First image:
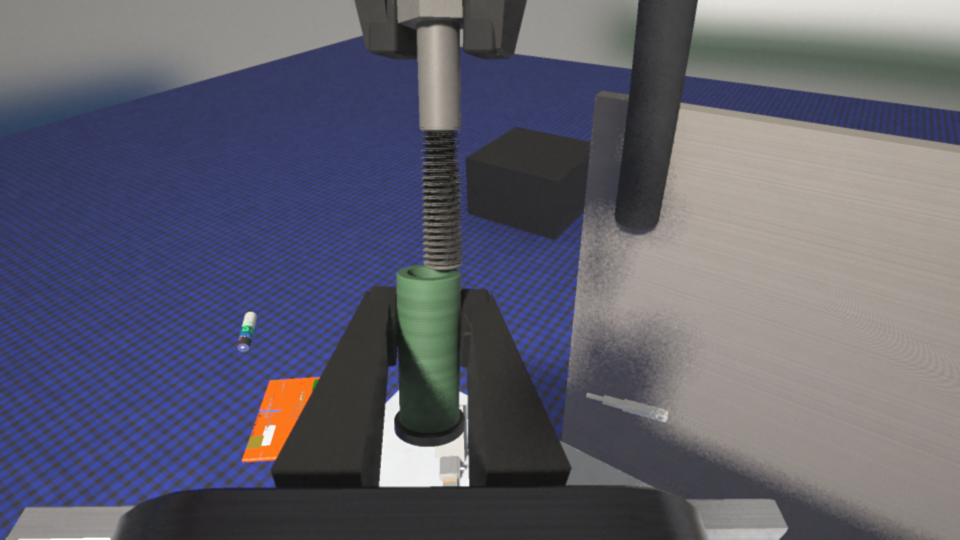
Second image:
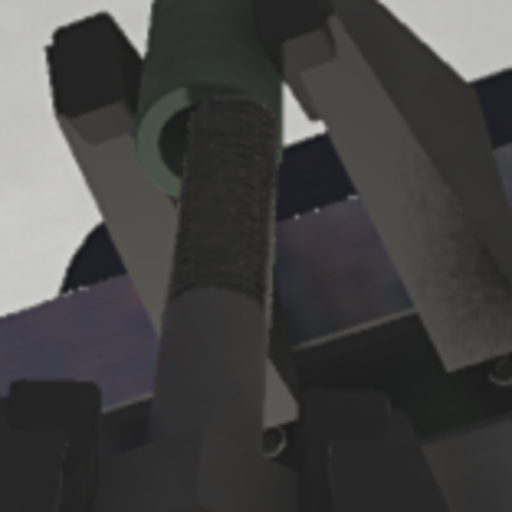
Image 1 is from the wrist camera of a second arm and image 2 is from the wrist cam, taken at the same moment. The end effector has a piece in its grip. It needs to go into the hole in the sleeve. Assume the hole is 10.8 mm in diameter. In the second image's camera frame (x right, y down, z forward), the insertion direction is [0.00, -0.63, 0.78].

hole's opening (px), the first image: x=428, y=272
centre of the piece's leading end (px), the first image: x=443, y=265
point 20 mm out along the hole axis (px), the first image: x=428, y=191
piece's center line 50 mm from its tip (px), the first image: x=438, y=52
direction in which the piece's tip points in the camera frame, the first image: [0.00, 0.97, 0.25]
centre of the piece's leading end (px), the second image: x=233, y=131
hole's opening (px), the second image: x=208, y=145
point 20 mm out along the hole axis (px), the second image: x=200, y=257
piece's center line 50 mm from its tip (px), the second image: x=203, y=456
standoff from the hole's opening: 1 mm
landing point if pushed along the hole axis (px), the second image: x=234, y=124
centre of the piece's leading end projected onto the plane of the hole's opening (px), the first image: x=443, y=270

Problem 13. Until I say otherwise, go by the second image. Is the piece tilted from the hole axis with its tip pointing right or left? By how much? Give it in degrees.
right, 1°

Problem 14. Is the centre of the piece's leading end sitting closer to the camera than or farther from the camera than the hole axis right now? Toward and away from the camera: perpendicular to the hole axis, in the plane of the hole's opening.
closer

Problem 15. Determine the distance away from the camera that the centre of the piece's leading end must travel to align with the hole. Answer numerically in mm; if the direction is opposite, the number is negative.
3

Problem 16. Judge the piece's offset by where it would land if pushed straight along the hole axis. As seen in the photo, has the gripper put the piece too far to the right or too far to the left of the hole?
It has put it too far to the right.

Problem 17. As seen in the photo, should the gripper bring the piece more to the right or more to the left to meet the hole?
It should bring it more to the left.
